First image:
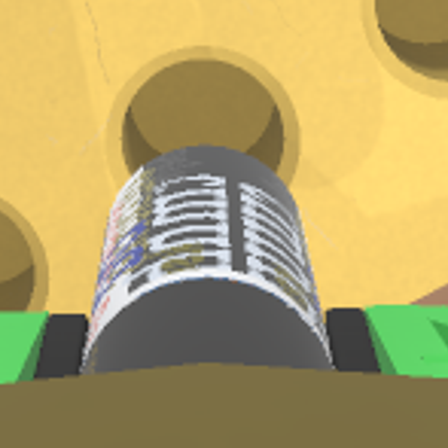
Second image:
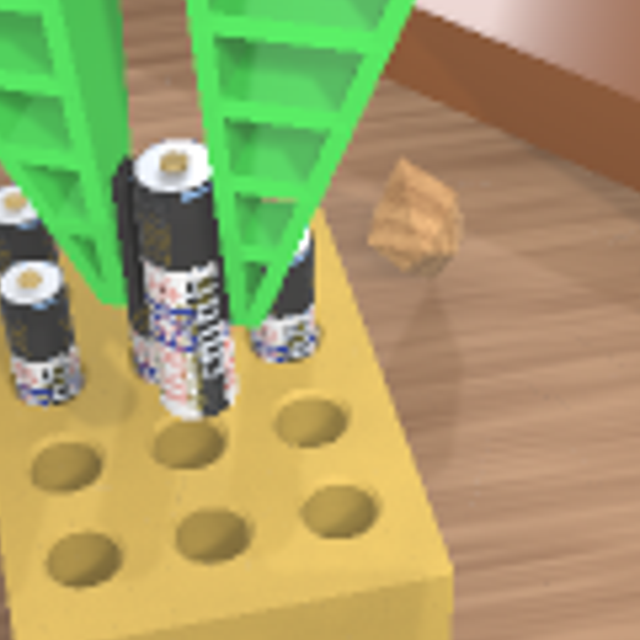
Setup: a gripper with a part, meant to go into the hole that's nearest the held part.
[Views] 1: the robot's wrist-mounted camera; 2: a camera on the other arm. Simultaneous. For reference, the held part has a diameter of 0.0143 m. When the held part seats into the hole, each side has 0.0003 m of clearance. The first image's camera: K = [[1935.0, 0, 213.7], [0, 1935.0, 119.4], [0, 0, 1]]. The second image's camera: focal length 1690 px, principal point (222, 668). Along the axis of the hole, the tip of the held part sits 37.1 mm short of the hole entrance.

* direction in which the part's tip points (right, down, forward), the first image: [-0.01, -0.20, 0.98]
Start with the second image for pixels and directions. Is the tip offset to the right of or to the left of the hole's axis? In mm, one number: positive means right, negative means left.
0
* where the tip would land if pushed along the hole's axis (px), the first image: (202, 133)
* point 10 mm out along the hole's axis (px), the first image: (203, 167)
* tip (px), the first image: (204, 240)
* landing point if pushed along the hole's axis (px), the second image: (212, 527)
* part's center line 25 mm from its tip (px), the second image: (187, 287)
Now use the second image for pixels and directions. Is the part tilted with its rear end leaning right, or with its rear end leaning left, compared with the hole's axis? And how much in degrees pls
0°
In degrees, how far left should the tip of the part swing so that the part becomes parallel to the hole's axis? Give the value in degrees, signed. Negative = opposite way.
0
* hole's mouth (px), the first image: (202, 142)
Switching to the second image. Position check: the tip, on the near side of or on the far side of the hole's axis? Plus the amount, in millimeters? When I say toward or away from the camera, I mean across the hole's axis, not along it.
1 mm to the far side
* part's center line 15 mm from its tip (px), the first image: (205, 301)
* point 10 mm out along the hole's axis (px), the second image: (207, 496)
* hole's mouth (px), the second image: (211, 530)
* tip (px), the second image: (198, 393)
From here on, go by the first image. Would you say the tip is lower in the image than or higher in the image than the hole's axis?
higher
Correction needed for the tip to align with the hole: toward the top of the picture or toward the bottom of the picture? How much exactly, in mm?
1 mm down
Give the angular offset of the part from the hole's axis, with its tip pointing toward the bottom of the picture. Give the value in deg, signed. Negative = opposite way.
0
